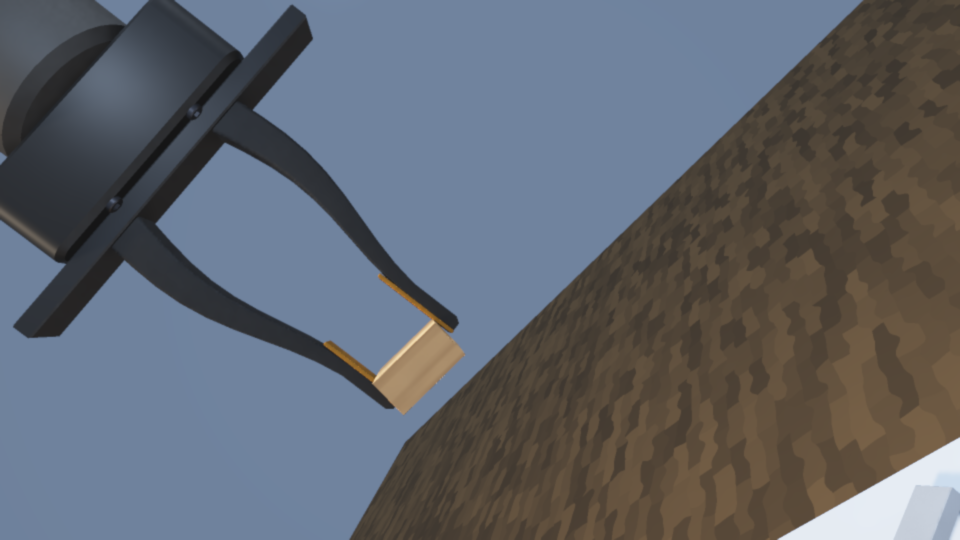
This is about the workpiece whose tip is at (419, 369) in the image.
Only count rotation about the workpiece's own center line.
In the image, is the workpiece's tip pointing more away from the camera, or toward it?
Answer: toward
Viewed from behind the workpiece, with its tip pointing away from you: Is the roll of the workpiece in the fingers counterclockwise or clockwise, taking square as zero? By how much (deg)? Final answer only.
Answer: counterclockwise, 8.0°
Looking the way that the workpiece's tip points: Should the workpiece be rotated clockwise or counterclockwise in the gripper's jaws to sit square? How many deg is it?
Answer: clockwise, 8.0°
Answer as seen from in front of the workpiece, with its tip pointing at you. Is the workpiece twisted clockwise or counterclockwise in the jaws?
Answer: clockwise
